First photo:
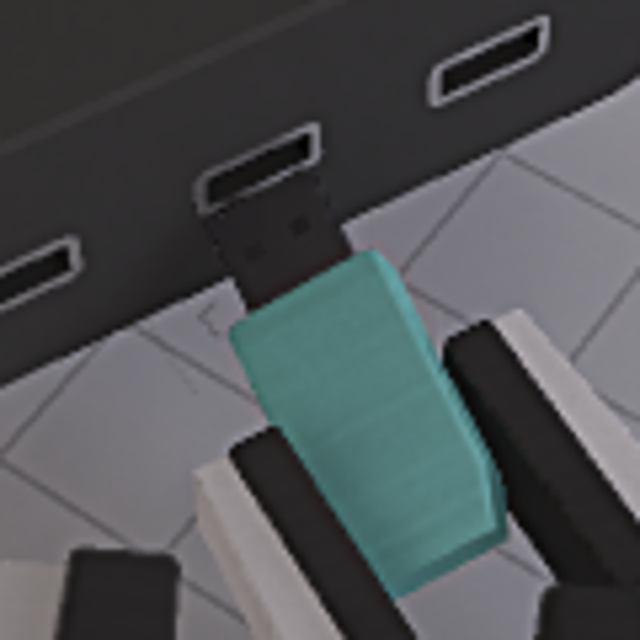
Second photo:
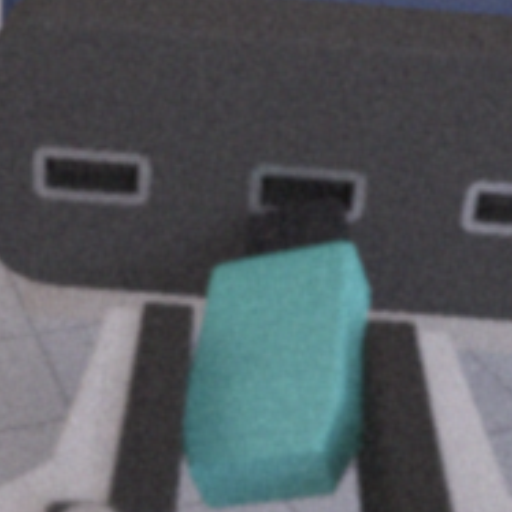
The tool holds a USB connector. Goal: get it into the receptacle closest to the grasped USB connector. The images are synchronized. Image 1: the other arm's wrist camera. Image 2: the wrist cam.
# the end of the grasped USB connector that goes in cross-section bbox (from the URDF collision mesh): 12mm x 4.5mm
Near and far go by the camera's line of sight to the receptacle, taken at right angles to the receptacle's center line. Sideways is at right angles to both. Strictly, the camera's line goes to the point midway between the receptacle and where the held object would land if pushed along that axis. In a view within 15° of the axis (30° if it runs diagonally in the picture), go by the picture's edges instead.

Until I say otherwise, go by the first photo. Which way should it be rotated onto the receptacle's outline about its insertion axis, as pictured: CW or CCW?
CW

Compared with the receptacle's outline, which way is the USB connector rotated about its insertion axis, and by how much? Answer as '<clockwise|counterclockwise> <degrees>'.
counterclockwise 23

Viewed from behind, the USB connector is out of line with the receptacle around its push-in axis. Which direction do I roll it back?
Clockwise

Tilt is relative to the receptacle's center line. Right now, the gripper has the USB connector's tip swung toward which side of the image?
Right

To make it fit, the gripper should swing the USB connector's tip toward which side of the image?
Left

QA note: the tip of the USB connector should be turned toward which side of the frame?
Left

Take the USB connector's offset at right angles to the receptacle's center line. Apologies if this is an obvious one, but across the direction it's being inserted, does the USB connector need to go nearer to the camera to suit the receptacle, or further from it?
nearer

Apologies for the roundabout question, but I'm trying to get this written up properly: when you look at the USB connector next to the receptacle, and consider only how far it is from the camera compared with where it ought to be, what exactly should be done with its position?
Move it closer to the camera

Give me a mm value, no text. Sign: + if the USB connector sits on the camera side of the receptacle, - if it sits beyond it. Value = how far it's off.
-2

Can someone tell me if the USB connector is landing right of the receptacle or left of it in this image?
It's landing left of it.

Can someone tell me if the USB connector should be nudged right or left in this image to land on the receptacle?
It should be nudged right.

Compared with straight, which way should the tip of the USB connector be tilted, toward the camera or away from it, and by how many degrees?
Away from the camera, 7°

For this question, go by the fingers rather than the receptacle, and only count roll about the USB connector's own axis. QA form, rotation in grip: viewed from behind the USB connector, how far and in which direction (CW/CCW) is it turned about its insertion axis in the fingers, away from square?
23° CCW

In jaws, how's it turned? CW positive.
-23°
